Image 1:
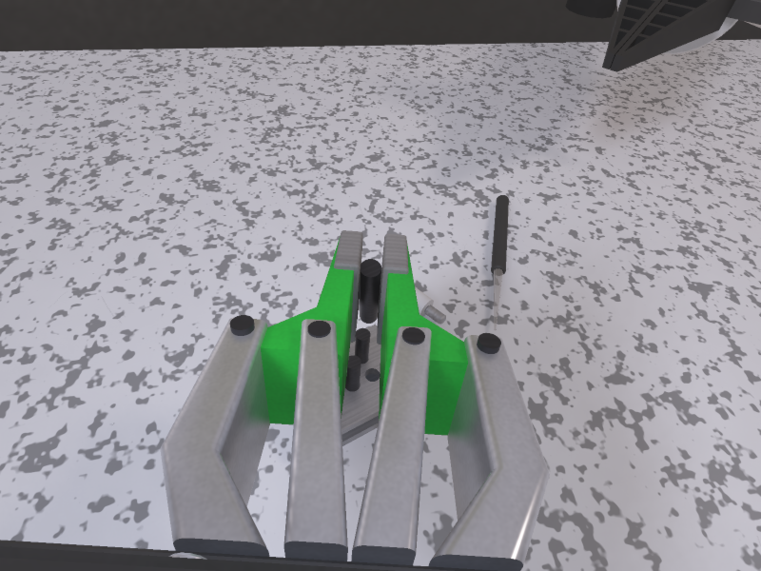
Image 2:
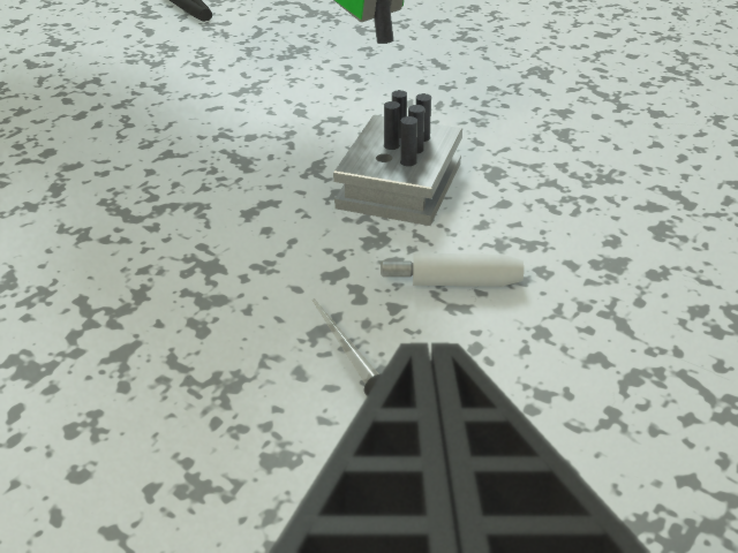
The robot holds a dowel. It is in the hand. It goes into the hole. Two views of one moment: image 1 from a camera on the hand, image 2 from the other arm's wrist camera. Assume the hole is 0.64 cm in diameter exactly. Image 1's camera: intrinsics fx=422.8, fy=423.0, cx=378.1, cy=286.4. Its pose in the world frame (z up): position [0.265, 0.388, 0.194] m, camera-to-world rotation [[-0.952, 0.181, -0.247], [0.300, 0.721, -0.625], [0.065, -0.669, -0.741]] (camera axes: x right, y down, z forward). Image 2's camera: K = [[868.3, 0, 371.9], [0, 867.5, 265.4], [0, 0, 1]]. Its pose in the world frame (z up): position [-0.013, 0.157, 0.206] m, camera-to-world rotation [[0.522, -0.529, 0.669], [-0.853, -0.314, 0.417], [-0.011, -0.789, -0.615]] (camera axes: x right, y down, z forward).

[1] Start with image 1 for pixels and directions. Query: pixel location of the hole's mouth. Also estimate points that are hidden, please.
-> (372, 374)

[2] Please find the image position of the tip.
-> (368, 315)

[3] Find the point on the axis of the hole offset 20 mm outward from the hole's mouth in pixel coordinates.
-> (375, 348)

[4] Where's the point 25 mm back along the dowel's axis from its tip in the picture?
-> (370, 276)

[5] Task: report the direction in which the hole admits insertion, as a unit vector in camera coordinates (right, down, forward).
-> [-0.07, 0.67, 0.74]

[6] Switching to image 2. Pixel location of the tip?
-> (385, 41)

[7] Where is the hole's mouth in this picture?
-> (384, 158)

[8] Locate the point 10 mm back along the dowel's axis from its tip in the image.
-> (382, 12)

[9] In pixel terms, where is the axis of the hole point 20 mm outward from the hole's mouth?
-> (383, 110)

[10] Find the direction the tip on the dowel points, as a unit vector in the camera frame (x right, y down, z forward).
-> [0.13, 0.87, 0.47]

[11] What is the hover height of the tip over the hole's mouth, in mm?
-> 44.3 mm

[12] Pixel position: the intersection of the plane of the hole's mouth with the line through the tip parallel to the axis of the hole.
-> (385, 151)

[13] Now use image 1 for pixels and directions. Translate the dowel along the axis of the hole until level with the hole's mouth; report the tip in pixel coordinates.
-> (363, 381)

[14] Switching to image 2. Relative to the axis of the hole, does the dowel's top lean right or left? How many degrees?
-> left, 7 degrees

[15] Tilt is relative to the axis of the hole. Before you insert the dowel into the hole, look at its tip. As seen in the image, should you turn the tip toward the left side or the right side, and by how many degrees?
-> The left side, 7 degrees

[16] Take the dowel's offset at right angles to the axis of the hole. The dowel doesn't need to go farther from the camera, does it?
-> No, it doesn't.

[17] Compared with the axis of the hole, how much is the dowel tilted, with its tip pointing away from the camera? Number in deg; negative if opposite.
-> -10
